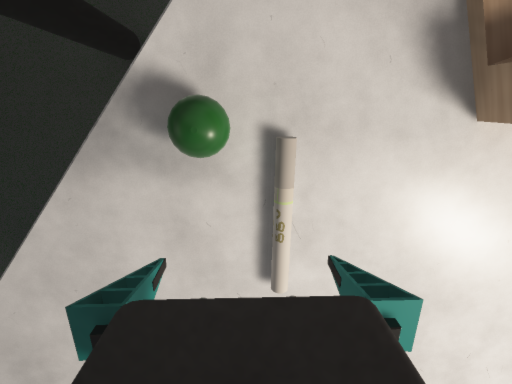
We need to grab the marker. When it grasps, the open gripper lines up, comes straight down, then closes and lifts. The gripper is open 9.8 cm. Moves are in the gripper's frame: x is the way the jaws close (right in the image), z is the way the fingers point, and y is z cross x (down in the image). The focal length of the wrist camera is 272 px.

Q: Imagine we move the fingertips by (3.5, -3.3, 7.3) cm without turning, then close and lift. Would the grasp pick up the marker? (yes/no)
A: yes

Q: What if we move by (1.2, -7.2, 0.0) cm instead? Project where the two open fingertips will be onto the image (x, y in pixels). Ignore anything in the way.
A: (175, 141) and (361, 141)

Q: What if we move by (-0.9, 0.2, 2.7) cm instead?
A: (163, 243) and (304, 241)

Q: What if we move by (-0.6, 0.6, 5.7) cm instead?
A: (179, 230) and (299, 228)

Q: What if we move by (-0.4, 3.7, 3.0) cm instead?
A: (176, 283) and (306, 281)

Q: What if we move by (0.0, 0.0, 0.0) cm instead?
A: (166, 262) and (327, 259)

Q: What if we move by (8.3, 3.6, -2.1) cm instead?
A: (306, 333) and (471, 329)

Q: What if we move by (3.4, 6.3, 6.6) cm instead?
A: (231, 282) and (337, 280)
